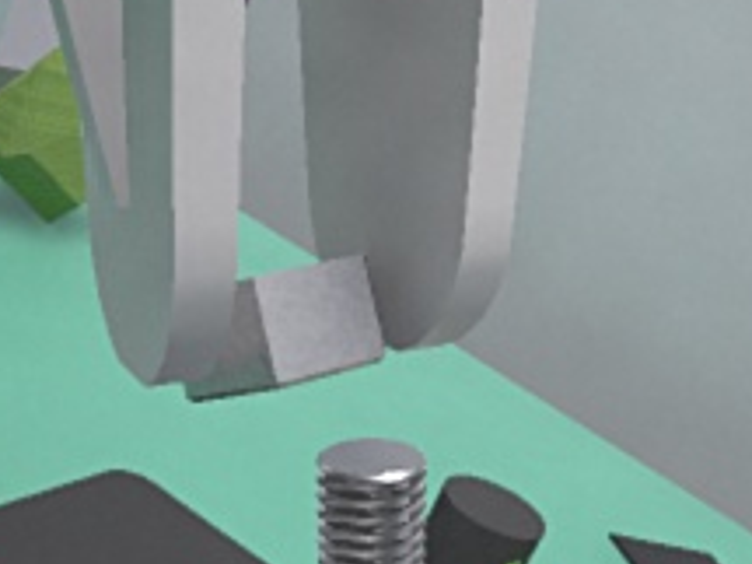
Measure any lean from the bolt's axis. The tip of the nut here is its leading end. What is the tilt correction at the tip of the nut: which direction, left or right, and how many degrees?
Left, 12°

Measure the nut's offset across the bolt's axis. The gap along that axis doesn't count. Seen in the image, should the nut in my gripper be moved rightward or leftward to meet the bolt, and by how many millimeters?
Rightward, 4 mm

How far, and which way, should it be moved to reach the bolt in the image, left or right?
4 mm right

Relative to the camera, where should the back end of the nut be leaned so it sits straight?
Toward the camera

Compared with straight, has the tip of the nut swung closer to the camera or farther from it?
closer

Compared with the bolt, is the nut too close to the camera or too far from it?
Too close

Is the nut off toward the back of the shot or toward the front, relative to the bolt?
Toward the front
